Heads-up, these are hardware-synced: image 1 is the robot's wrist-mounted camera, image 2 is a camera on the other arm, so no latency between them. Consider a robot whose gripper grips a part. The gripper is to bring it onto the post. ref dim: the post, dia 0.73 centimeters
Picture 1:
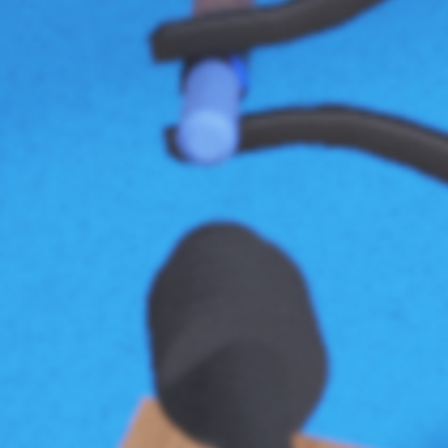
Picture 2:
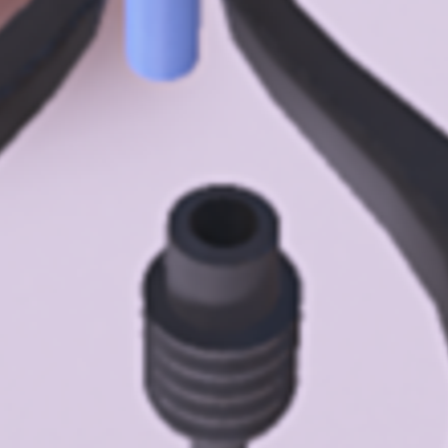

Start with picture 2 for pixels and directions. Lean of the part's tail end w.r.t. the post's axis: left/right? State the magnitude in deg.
1° right
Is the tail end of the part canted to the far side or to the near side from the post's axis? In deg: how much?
7° to the near side
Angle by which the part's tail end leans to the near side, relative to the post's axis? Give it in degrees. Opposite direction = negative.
7
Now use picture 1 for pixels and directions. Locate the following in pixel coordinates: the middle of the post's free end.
(206, 143)
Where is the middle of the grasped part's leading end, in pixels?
(220, 269)
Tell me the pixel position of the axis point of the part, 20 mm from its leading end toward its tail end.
(235, 346)
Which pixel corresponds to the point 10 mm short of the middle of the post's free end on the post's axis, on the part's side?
(202, 172)
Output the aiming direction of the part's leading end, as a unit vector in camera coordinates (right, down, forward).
[-0.10, -0.53, 0.84]
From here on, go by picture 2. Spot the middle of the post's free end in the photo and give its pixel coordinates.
(163, 63)
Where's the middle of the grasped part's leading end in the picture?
(223, 222)
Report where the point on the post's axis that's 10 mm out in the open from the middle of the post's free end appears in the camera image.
(162, 128)
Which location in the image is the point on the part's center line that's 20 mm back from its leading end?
(221, 342)
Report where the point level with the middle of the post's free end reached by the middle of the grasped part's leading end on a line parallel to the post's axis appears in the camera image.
(231, 77)
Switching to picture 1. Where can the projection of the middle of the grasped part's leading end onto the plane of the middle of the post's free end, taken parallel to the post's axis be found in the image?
(227, 193)
